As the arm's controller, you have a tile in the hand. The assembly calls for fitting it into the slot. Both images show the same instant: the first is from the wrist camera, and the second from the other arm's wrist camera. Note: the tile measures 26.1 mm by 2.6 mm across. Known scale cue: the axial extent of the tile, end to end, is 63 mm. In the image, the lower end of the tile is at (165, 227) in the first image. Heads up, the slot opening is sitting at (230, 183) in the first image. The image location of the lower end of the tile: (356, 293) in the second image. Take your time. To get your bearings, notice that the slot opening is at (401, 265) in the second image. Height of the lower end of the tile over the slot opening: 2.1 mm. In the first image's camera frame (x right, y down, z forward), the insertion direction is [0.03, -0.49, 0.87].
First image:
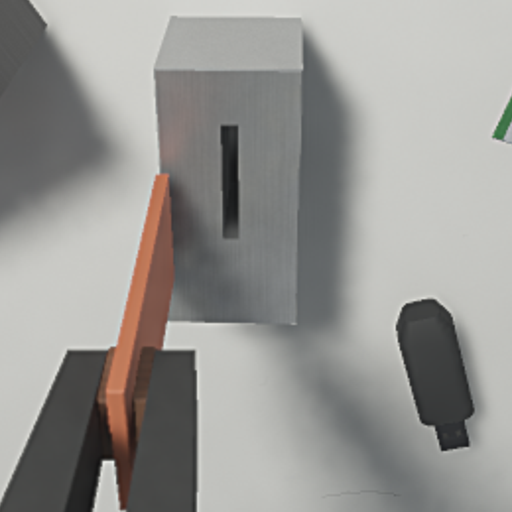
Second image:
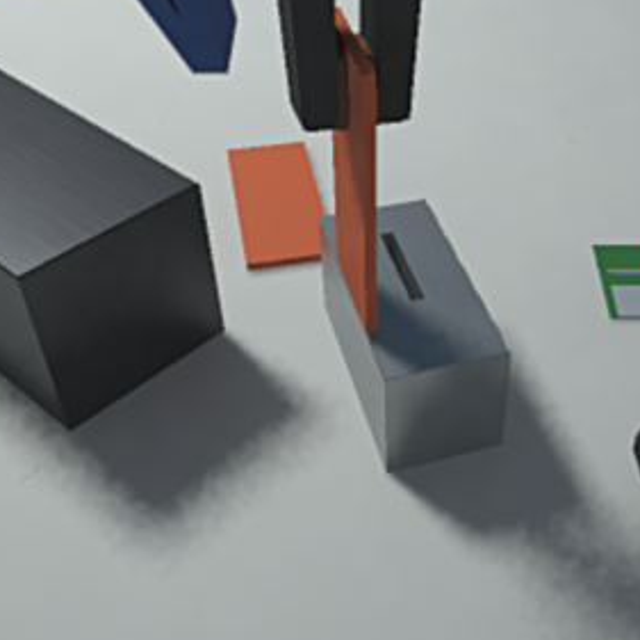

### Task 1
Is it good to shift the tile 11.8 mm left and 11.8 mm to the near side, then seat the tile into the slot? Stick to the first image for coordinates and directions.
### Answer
No. That move goes the wrong way. Tilt the tile's tail end 2 degrees to the near side, pivoting on its leading end. Move the tile 11.8 mm right and 11.8 mm to the near side. Then push it straight in.

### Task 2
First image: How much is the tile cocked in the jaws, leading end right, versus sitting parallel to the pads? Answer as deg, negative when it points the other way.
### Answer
2
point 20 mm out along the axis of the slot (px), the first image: (224, 234)
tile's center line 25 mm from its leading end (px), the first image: (151, 300)
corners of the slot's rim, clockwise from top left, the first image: (220, 124), (238, 124), (239, 239), (223, 239)
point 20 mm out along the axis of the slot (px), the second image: (401, 196)
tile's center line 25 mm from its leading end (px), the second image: (354, 206)
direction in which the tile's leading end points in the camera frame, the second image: [-0.06, 0.73, 0.68]
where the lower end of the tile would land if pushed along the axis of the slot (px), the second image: (356, 300)
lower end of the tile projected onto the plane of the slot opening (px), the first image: (166, 222)

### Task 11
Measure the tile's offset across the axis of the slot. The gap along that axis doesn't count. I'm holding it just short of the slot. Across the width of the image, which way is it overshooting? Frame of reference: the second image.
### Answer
To the left.

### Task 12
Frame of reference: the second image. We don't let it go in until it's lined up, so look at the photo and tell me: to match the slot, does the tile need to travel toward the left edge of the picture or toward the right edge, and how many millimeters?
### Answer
Toward the right edge, 10.8 mm
